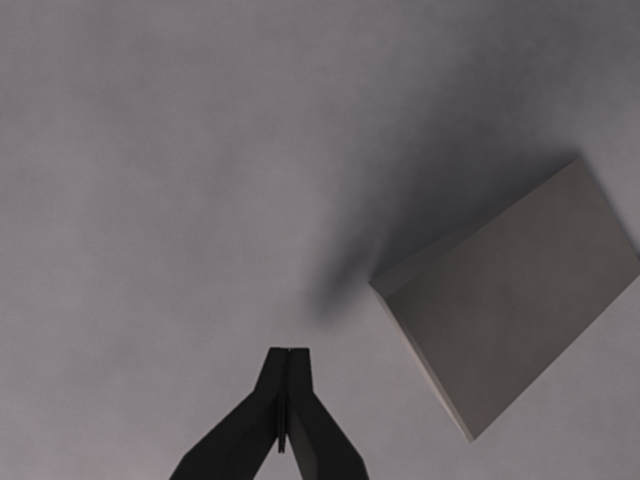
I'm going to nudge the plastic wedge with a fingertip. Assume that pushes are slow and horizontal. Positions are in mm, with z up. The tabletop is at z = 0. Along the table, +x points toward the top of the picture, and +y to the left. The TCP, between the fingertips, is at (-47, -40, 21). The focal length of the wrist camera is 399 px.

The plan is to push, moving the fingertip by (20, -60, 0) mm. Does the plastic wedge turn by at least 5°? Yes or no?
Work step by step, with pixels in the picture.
The push goes from (289, 367) to (435, 318).
In the picture, it goes mostly right.
The center of mass is at (487, 299). Projected to the push's height, it's at (493, 302).
The push's line passes through the center of mass.
Pushing right, through the center of mass, slides it with almost no turn.
Answer: No

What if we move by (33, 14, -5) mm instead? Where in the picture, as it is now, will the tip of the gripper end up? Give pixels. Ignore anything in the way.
(257, 285)

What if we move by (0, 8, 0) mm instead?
(270, 367)

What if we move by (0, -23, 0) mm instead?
(345, 367)

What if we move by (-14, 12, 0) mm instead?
(261, 402)

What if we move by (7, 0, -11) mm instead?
(291, 342)
